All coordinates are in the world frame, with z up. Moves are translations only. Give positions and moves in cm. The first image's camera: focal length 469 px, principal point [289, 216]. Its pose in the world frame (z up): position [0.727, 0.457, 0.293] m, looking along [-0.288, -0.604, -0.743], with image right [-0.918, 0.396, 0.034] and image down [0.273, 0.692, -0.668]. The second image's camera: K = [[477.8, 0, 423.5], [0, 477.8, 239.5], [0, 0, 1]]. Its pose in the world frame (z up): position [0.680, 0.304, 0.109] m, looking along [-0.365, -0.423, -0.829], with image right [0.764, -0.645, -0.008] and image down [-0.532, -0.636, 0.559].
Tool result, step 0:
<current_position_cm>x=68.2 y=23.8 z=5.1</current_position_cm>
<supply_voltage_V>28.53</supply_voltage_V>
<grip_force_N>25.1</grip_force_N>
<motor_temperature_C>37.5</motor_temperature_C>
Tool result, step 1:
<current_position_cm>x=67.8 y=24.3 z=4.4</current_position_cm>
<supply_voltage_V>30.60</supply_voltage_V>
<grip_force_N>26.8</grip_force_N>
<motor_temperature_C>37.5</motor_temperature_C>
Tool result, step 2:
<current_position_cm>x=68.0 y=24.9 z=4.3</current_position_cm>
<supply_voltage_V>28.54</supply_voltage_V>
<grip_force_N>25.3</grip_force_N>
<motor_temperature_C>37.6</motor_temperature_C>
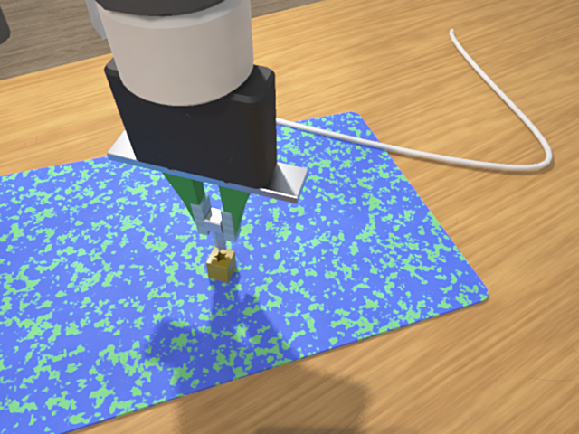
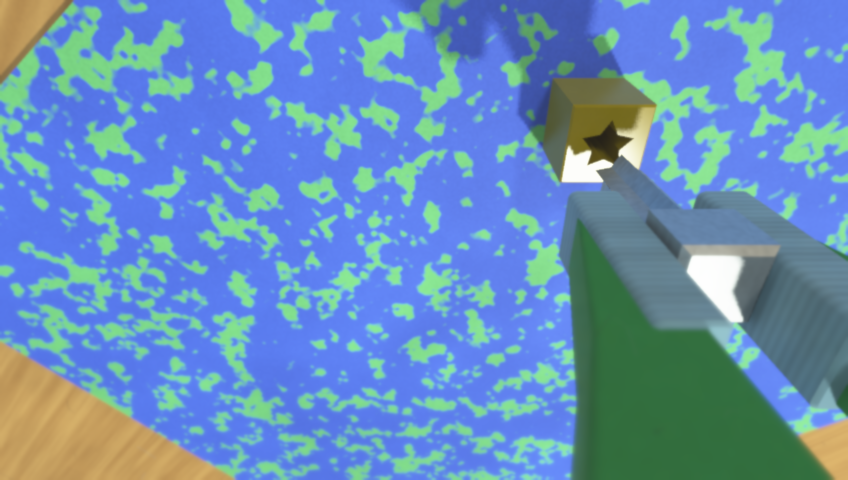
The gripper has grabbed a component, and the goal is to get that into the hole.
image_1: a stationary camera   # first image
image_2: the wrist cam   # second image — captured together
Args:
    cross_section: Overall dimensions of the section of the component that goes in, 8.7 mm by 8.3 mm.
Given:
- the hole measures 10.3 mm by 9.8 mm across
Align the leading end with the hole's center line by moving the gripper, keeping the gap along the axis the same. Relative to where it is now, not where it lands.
x=0.2 y=0.2 z=0.0

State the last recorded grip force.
25.3 N
